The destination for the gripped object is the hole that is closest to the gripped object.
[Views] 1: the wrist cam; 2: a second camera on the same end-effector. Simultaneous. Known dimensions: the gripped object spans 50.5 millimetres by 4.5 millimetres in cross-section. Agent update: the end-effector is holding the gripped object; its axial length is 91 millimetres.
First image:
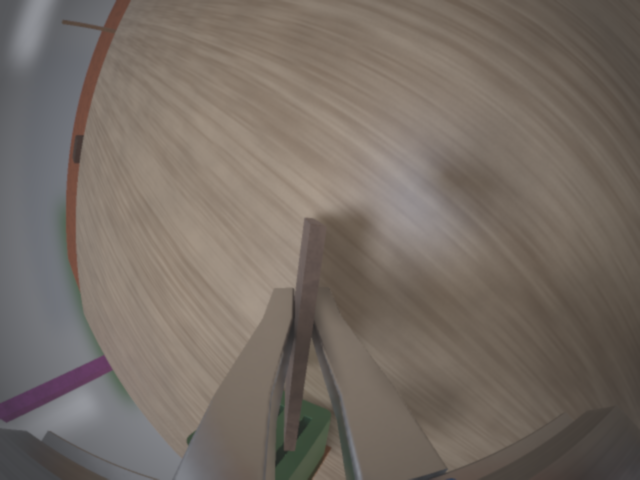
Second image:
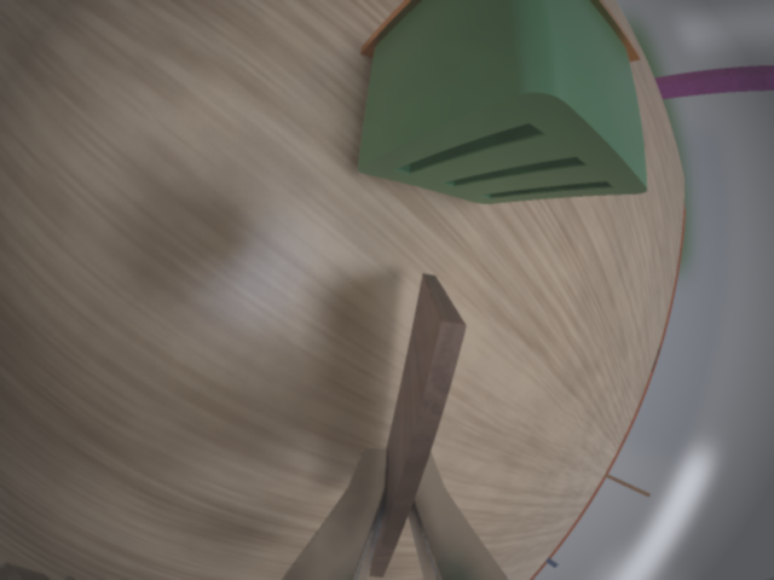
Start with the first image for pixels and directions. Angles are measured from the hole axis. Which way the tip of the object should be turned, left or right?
It should be turned to the right.
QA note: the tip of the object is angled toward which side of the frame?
Left
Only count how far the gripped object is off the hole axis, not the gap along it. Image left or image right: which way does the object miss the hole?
Image right
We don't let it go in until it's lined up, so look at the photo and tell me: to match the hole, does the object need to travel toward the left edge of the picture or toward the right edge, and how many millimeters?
Toward the left edge, 1.2 mm
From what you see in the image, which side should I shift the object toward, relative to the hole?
The left
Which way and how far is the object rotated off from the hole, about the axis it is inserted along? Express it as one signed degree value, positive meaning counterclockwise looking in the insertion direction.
+30.4°
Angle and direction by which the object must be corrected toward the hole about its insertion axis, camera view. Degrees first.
30.4° clockwise
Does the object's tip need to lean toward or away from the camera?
It needs to lean away from the camera.
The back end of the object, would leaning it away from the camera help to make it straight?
No
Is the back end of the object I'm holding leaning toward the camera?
No.
